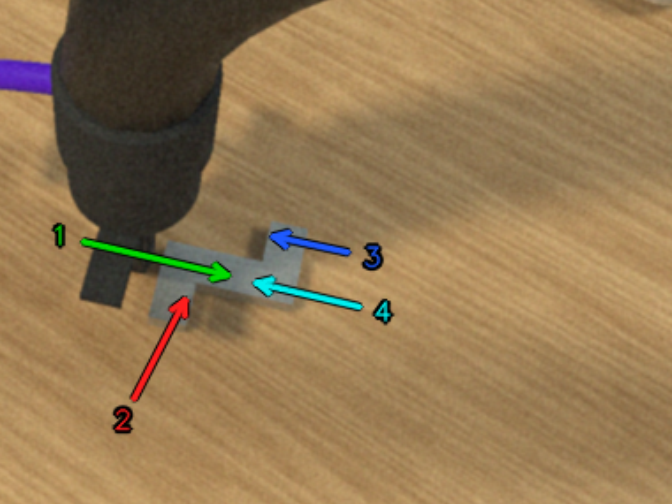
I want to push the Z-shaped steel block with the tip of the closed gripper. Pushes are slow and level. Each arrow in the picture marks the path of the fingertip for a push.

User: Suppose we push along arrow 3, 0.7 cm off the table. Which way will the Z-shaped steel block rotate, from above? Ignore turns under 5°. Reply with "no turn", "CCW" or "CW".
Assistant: CCW
